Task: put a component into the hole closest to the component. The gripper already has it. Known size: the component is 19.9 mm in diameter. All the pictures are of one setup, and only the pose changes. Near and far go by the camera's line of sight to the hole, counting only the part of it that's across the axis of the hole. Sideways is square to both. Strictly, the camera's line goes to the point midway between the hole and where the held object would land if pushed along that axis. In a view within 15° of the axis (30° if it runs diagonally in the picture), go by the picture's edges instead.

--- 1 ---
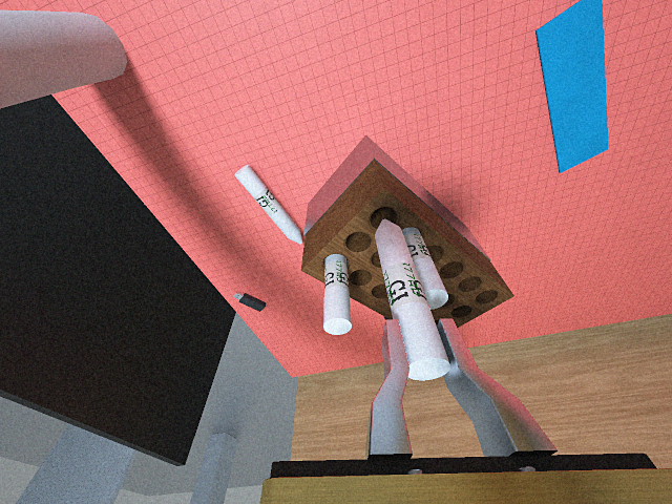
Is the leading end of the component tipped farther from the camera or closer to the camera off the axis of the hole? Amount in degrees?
0°
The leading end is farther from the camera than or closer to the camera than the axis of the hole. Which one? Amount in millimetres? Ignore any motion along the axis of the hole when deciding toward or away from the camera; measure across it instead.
0.0 mm
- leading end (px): (384, 221)
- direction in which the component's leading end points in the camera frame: [-0.02, -0.63, 0.78]

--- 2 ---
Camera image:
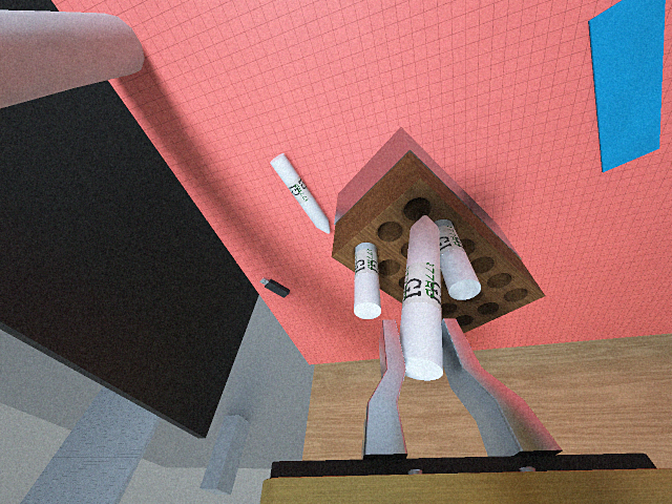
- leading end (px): (424, 218)
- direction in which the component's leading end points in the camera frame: [0.26, -0.65, 0.71]

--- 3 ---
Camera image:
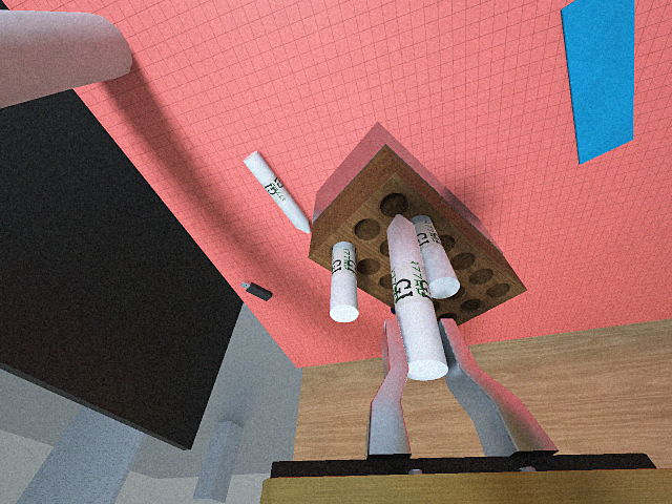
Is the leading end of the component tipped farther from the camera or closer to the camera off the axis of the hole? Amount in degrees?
0°
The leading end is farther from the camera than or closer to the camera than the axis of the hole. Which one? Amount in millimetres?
farther, 7.2 mm
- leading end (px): (398, 216)
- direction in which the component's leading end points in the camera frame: [0.08, -0.67, 0.74]

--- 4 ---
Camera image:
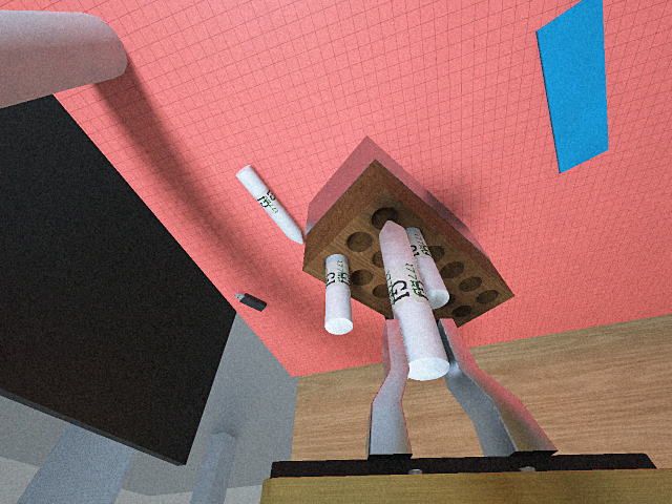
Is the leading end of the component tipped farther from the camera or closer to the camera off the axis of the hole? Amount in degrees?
farther, 1°
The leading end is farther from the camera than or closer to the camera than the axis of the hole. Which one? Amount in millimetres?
farther, 1.4 mm
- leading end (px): (389, 222)
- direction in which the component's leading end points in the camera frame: [0.02, -0.62, 0.78]

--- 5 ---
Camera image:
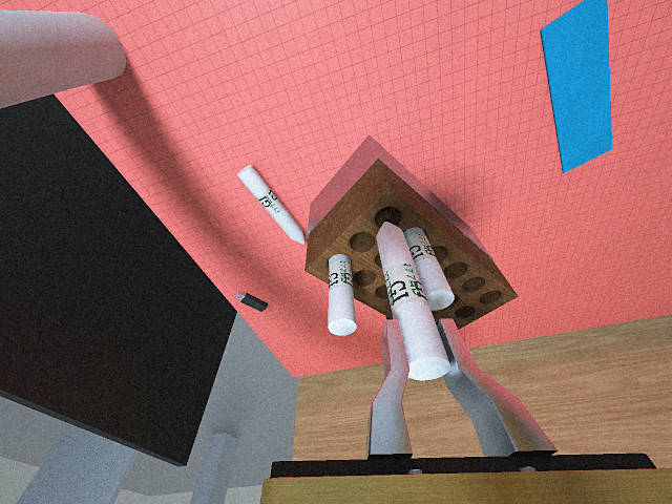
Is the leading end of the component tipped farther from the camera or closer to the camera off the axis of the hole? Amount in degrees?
farther, 1°
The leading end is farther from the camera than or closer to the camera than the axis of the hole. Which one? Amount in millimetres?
farther, 1.8 mm
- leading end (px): (386, 224)
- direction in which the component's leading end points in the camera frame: [0.00, -0.61, 0.79]

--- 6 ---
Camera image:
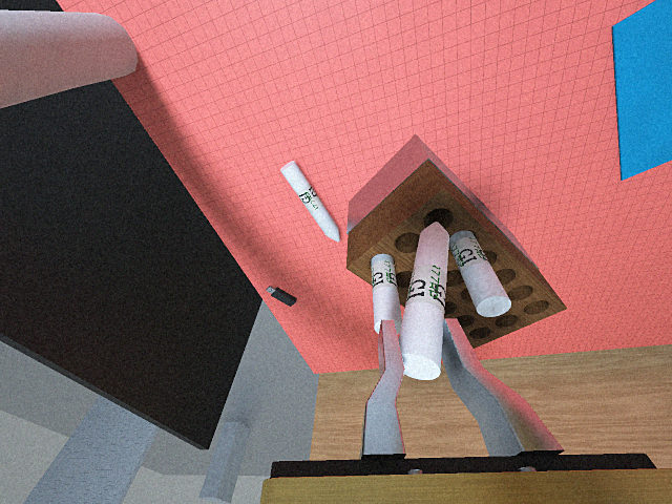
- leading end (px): (436, 224)
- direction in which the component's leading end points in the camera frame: [0.34, -0.60, 0.72]

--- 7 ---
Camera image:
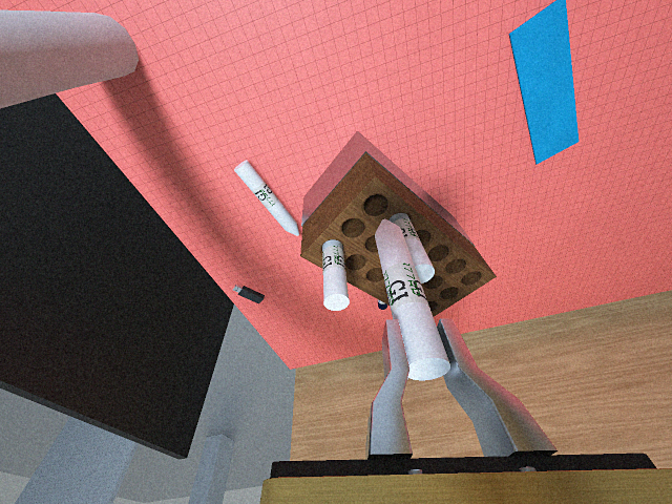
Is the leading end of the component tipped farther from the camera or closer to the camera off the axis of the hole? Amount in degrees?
farther, 1°
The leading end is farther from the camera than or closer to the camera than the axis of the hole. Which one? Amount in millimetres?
closer, 1.5 mm
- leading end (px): (384, 221)
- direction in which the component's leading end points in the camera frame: [-0.02, -0.63, 0.78]

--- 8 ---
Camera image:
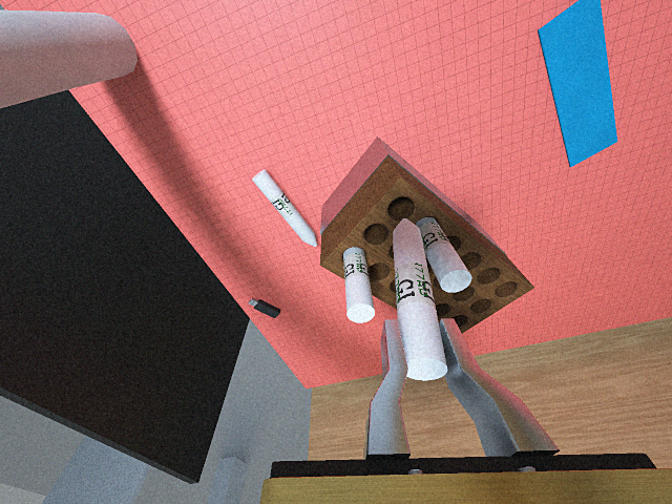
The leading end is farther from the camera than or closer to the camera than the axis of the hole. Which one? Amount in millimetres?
farther, 2.6 mm
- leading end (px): (404, 220)
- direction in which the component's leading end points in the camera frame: [0.12, -0.64, 0.76]
